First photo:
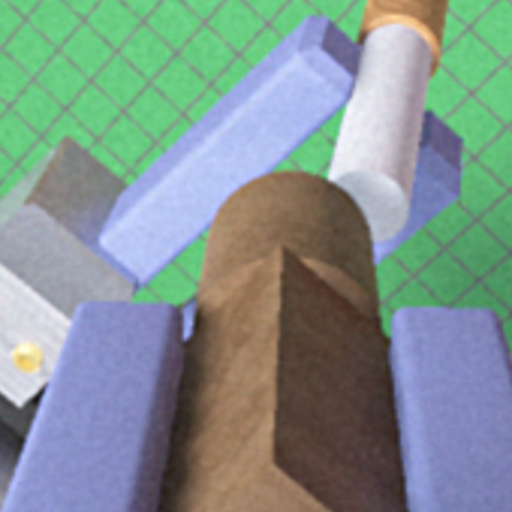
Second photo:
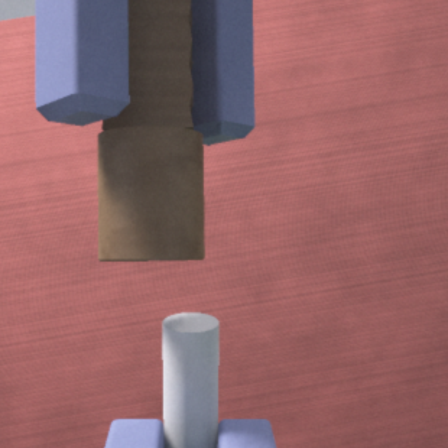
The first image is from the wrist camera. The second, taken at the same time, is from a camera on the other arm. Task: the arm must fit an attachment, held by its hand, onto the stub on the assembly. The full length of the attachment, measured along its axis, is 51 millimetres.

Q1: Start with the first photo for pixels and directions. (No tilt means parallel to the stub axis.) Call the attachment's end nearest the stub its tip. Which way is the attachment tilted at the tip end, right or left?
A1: Left
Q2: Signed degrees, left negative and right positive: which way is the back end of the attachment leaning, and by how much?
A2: +6.7°
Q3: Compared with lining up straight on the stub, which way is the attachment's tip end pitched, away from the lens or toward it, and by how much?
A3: Away from the lens, 12.8°
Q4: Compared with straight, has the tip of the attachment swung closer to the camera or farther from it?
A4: farther
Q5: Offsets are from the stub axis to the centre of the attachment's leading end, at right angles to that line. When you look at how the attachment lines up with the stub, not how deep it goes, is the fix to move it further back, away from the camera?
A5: Yes
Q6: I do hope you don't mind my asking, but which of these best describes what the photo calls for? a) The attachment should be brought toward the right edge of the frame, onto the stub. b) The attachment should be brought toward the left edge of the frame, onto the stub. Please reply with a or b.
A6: a
